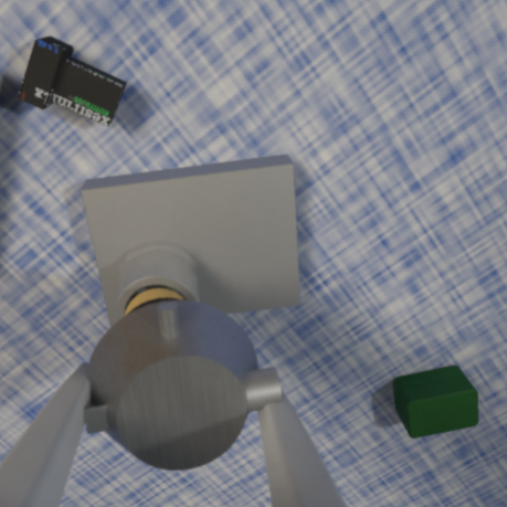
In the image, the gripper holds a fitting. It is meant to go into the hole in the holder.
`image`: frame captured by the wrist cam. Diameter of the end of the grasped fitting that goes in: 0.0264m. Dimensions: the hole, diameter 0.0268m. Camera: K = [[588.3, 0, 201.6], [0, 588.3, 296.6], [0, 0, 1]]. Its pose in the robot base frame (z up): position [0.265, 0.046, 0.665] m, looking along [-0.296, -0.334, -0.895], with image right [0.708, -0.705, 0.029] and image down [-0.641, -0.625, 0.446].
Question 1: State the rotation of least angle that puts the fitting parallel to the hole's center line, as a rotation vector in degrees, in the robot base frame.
[-1, -10, 0]

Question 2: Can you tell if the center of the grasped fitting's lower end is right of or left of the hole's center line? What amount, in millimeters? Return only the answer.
Left, 0.4 mm

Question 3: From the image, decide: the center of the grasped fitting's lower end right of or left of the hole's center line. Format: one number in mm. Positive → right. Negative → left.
-0.4

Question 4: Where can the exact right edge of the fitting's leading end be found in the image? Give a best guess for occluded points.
(183, 316)

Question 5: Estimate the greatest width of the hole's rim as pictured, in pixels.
65 px

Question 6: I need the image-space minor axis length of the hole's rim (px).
57 px

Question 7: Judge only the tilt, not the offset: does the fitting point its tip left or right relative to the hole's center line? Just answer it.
Left

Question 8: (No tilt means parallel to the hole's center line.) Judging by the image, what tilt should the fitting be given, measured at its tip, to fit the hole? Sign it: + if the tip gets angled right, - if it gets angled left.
7°

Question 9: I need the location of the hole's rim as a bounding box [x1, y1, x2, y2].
[125, 285, 190, 342]

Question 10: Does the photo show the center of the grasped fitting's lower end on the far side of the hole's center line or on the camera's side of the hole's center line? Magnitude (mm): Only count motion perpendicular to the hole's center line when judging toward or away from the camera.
Camera's side, 2.4 mm

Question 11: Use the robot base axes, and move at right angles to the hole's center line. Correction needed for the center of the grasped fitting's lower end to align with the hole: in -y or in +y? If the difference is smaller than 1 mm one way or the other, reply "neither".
-y

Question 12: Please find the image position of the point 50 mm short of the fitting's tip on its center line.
(171, 372)

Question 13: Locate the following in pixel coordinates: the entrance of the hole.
(157, 314)

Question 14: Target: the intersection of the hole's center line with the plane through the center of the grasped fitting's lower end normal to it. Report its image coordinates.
(157, 321)

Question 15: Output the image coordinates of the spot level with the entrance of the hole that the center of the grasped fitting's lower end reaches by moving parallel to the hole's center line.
(157, 309)

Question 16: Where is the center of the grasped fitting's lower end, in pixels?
(156, 316)

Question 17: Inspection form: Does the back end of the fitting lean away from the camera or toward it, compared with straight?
The back end leans 7° toward the camera.

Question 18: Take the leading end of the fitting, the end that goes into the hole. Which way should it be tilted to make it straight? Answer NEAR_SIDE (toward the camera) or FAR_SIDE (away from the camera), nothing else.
NEAR_SIDE

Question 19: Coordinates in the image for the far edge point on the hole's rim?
(155, 342)

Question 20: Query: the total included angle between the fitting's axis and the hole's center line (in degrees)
10°
